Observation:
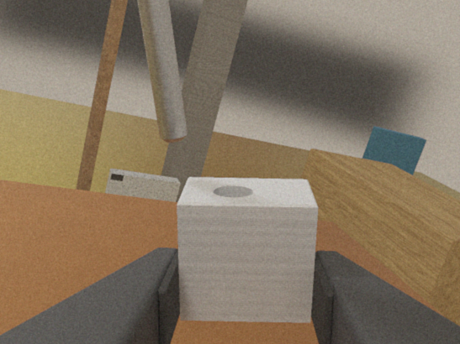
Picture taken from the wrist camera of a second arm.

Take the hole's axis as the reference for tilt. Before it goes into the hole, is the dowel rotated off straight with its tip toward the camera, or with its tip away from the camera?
It's rotated with its tip away from the camera.

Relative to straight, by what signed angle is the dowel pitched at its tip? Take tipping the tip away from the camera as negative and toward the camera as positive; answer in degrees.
-2°

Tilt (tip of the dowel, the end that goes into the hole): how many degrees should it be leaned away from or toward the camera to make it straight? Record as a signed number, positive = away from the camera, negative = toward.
-2°

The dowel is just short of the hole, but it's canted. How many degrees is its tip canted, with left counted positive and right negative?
-7°

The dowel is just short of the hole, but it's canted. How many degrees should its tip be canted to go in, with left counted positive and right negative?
+7°

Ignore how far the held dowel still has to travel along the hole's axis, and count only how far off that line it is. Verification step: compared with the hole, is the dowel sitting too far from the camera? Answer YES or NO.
YES

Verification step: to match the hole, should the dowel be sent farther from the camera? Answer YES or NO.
NO

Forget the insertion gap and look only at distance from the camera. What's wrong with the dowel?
Too far from the camera.

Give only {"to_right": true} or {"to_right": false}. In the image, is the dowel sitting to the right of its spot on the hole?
{"to_right": false}

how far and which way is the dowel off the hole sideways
12.4 mm left
